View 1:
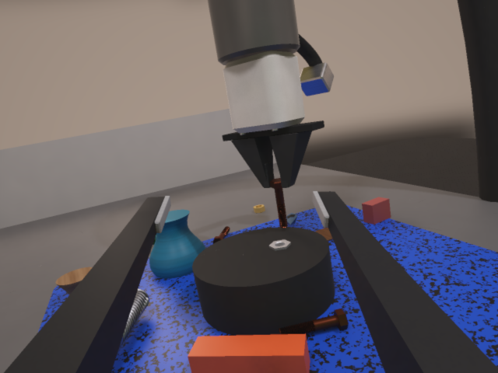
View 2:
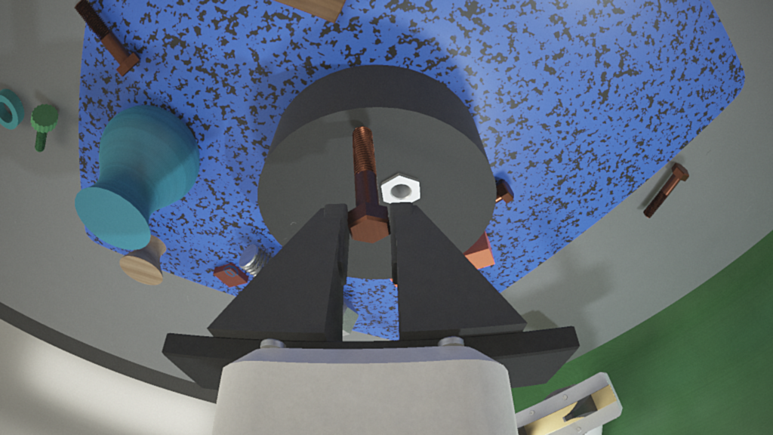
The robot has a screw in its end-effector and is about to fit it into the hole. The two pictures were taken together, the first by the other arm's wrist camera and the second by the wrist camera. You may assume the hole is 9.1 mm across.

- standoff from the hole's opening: 2 mm
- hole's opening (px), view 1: [279, 243]
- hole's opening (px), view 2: [401, 191]
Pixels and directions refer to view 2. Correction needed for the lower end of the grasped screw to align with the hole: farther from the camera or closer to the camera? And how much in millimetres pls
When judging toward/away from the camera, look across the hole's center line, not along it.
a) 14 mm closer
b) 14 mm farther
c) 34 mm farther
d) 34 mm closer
c
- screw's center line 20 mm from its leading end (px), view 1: [281, 207]
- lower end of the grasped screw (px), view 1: [283, 226]
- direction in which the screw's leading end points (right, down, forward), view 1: [0.16, 0.94, 0.31]
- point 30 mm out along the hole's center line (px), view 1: [274, 211]
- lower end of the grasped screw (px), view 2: [362, 133]
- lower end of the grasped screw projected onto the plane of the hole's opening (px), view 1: [284, 228]
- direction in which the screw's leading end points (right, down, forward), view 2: [-0.09, -0.78, 0.62]
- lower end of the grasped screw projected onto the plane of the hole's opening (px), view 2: [362, 130]
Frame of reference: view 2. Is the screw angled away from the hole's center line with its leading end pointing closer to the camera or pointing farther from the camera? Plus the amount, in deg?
4 deg closer
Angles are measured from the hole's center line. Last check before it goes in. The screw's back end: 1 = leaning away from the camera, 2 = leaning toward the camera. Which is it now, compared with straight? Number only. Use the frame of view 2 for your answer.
1
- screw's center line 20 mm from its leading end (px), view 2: [364, 169]
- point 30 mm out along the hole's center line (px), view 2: [404, 243]
